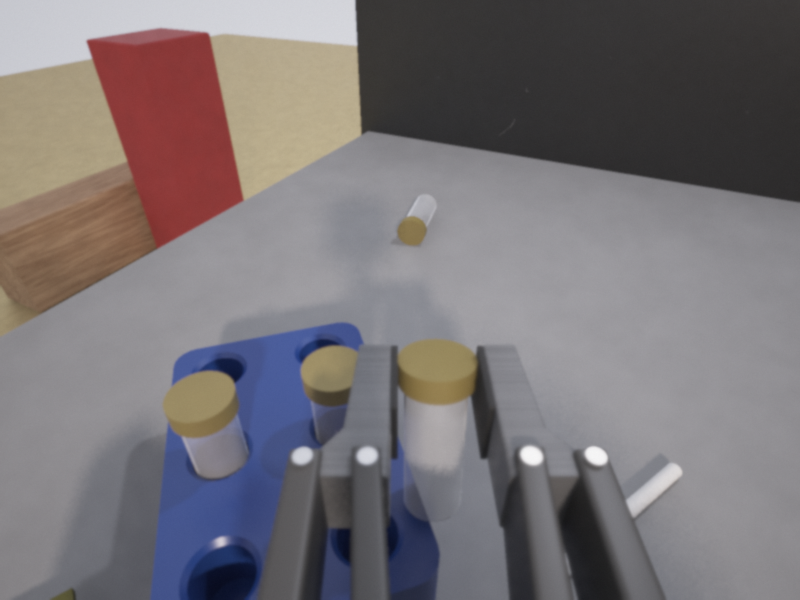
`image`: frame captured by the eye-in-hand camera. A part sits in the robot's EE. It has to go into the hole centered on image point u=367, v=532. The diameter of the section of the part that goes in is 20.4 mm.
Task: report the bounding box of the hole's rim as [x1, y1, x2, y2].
[335, 503, 398, 564]
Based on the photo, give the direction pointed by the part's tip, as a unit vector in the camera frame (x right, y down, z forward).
[0.00, 0.90, 0.43]
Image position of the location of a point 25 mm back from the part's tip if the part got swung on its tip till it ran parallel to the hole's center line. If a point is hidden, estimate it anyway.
(435, 457)
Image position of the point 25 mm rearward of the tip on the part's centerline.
(434, 446)
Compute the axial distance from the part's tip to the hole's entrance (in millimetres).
1.9
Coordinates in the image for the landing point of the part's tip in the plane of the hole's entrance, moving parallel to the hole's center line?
(431, 502)
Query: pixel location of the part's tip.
(432, 499)
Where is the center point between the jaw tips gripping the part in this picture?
(435, 371)
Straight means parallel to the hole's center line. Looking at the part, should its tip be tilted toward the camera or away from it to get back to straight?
away
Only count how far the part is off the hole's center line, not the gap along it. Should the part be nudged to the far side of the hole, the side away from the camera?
No
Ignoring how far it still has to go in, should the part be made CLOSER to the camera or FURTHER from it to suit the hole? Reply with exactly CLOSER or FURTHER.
CLOSER
